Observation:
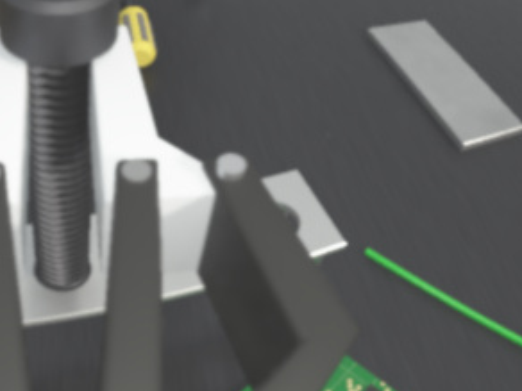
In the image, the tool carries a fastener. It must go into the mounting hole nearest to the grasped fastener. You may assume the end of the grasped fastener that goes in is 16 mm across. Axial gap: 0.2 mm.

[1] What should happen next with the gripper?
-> It's lined up and straight, so guide it straight in.
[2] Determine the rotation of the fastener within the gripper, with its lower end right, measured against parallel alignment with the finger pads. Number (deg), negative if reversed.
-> 0.0
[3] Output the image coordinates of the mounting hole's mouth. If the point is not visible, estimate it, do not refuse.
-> (62,268)
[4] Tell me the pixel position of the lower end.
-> (62,268)
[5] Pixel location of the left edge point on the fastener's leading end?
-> (37,268)
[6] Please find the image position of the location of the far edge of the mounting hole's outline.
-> (61,245)
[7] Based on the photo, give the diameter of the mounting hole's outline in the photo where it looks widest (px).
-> 59 px
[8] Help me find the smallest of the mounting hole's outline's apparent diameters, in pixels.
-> 46 px
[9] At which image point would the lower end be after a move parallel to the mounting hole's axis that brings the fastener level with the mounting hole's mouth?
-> (62,268)
